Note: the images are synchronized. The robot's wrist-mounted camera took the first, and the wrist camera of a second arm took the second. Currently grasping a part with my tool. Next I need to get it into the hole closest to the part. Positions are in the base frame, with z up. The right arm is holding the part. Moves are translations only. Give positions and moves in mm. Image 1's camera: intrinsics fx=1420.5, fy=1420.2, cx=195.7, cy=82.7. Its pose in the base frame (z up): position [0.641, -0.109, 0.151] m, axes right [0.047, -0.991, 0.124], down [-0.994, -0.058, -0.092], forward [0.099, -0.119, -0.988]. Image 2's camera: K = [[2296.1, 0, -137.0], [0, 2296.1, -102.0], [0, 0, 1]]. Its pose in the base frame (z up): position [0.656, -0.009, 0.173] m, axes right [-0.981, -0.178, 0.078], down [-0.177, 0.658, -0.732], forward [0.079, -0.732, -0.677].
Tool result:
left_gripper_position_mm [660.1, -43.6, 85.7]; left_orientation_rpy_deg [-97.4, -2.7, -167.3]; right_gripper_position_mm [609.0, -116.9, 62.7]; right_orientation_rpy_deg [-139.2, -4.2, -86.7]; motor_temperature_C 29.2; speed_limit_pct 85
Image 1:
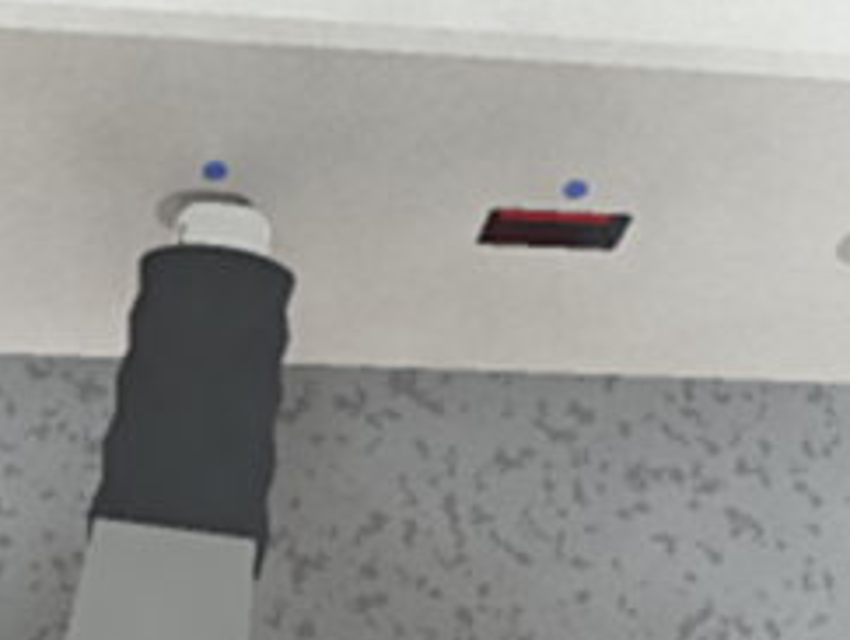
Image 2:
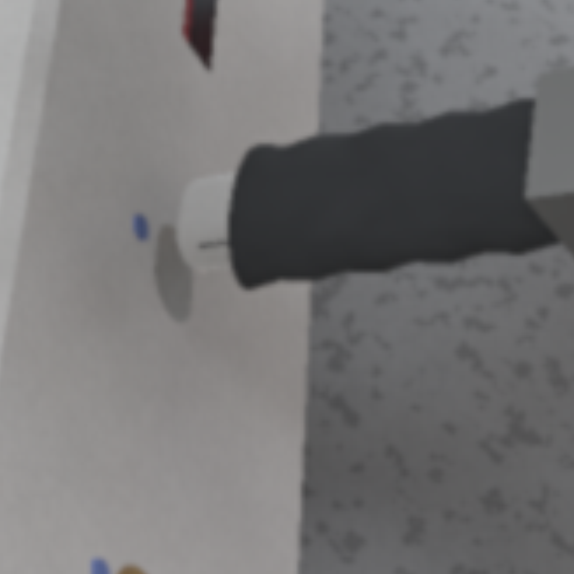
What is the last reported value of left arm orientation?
[-97.4, -2.7, -167.3]
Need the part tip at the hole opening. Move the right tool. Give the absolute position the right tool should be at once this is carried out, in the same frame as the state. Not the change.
[609.8, -116.0, 57.7]
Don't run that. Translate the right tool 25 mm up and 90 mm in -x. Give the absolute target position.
[519.0, -116.9, 87.7]
